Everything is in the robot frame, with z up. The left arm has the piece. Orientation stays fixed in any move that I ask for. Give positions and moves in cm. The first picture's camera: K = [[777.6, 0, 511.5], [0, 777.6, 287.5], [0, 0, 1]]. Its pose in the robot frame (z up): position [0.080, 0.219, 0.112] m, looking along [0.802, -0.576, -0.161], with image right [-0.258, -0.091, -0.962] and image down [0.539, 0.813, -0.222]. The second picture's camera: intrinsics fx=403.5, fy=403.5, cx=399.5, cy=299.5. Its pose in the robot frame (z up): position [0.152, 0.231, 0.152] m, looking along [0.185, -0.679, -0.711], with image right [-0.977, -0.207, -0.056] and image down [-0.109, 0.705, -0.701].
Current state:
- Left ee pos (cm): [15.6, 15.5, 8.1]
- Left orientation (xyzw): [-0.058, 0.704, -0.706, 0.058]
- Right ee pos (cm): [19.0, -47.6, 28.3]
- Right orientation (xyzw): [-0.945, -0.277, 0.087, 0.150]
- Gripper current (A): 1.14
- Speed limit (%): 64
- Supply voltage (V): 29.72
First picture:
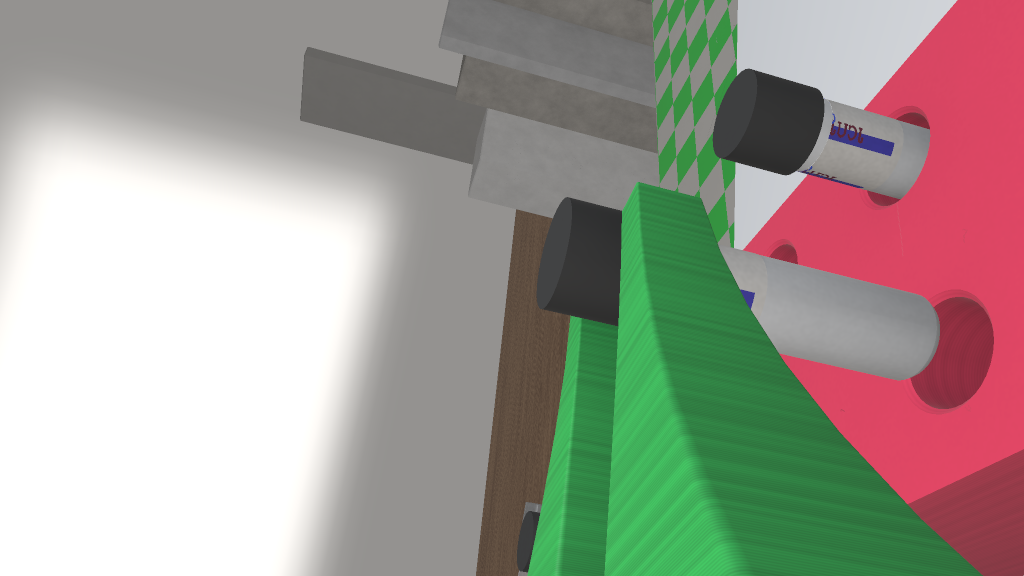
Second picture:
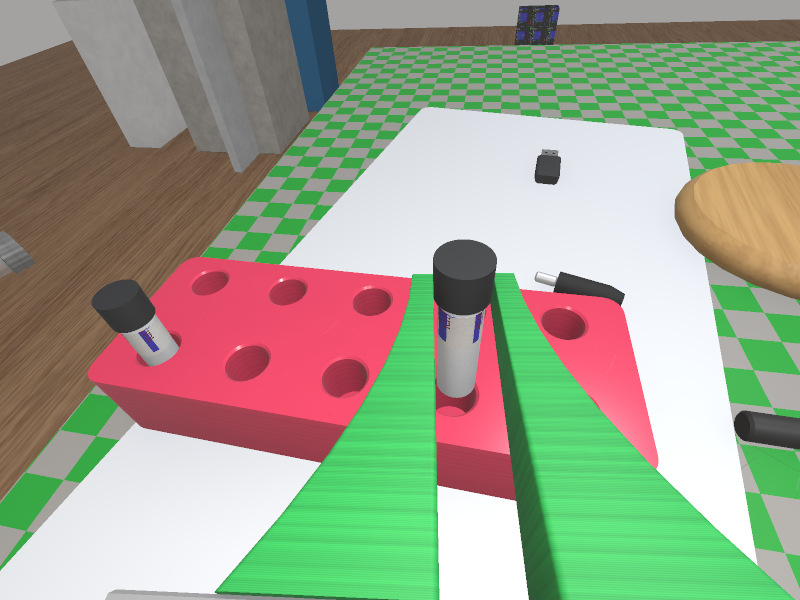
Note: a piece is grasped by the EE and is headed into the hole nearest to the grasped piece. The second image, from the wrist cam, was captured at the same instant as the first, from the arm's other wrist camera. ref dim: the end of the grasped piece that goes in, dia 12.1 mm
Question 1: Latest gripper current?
1.14 A
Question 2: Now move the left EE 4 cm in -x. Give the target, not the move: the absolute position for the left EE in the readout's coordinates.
[11.6, 15.5, 8.1]
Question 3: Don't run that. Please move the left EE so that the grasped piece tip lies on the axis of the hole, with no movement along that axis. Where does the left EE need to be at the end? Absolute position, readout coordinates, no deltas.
[15.7, 15.5, 8.1]
